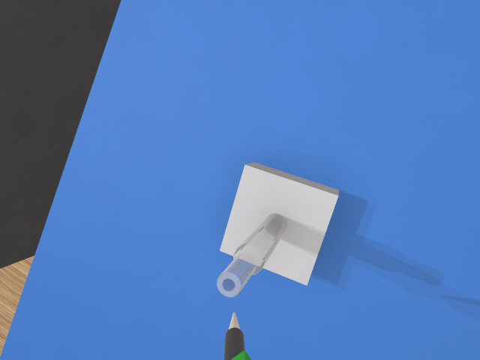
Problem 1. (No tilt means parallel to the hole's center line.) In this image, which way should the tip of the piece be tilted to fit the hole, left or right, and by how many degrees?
Right, 17 degrees
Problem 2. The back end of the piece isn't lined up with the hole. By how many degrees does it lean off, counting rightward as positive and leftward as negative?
+17°
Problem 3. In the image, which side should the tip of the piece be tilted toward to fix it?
Right
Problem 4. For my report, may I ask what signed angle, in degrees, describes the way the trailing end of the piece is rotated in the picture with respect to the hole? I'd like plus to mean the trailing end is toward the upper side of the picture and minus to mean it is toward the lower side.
+10°
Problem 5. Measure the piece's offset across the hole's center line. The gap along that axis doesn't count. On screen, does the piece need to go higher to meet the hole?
Yes
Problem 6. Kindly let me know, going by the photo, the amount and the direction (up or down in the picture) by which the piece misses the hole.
Down, 13.0 mm
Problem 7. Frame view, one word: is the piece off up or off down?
down
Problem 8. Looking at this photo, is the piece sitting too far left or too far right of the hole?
It's sitting too far right.
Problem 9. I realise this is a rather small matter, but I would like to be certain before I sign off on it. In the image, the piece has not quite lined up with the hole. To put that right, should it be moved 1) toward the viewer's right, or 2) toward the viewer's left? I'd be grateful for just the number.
2
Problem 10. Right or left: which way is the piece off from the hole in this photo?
It's off to the right.
